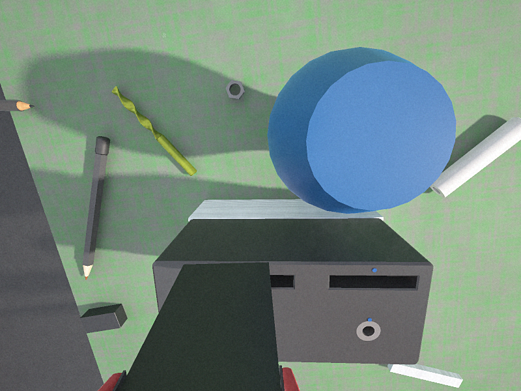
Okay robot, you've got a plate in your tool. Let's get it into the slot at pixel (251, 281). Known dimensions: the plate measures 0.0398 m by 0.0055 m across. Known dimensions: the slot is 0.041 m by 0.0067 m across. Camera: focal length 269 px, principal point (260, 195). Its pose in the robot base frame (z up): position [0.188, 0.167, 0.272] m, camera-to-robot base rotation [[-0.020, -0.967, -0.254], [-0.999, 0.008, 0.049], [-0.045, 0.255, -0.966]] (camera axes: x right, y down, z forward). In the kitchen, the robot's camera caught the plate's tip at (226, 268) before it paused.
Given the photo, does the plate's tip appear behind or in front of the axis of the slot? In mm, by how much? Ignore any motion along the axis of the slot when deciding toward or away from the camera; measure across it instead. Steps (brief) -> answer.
Tip at (226, 268), slot at (251, 281)
Gap along the axis ≈ 2.8 mm
Pushed straight in, it lands at (227, 265)
Its miss has a component of 11.1 px toward the viewer
Scale that way ≈ 1.83 px/mm
Offset = 11.1 / 1.83 = 6.1 mm
Answer: In front, 6.1 mm
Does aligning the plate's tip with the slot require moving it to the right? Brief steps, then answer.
Tip at (226, 268), slot at (251, 281)
Gap along the axis ≈ 2.8 mm
Pushed straight in, it lands at (227, 265)
Its miss has a component of 26.9 px to the left
Scale that way ≈ 2.06 px/mm
Offset = 26.9 / 2.06 = 13.1 mm
Answer: Yes
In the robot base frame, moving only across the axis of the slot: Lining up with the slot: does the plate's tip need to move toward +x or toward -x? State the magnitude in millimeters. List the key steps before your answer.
Move to the right ≈ 13.0 mm, along [-0.24, -0.97, 0.00]
Move away from the viewer ≈ 6.1 mm, along [-0.97, 0.24, 0.00]
x: 13.0 × -0.24 + 6.1 × -0.97 = -9.0 mm
Answer: -x, 9.0 mm
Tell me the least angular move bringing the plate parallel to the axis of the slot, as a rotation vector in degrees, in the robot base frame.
[-4, 0, 0]
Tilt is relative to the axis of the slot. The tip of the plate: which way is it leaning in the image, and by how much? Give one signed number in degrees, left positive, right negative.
4°
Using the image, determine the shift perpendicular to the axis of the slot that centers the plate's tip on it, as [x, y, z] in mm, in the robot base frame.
[-8.9, -11.2, 0.0]
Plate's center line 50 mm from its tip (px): (208, 357)
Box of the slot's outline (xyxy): [209, 275, 293, 288]
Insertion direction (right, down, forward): [0.05, -0.26, 0.97]
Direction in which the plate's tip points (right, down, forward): [-0.02, -0.26, 0.97]
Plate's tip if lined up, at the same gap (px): (250, 285)
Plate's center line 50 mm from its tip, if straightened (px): (197, 357)
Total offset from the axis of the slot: 14.4 mm
